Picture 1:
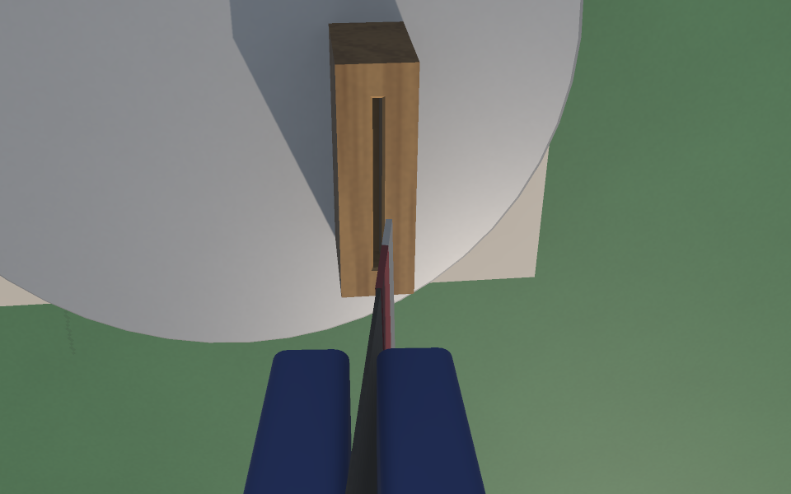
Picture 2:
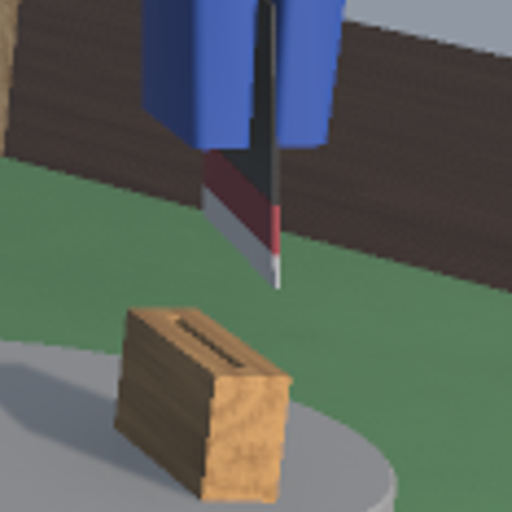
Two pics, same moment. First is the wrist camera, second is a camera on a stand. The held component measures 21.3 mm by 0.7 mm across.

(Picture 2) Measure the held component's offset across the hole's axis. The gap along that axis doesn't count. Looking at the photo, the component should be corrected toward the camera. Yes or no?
No

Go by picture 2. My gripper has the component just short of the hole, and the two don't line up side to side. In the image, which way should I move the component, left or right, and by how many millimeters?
Left, 3 mm

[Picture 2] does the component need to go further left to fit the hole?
yes

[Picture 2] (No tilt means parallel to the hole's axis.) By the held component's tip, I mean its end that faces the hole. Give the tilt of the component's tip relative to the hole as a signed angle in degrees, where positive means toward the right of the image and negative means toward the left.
+7°

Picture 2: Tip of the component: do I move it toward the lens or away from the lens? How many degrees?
Toward the lens, 13°

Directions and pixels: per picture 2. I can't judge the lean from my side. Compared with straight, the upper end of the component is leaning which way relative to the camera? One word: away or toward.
toward

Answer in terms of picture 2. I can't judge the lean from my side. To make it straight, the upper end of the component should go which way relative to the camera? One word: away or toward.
away

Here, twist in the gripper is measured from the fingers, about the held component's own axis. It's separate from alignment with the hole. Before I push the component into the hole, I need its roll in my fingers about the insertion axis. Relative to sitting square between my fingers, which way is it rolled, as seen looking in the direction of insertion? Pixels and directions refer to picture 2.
Counterclockwise
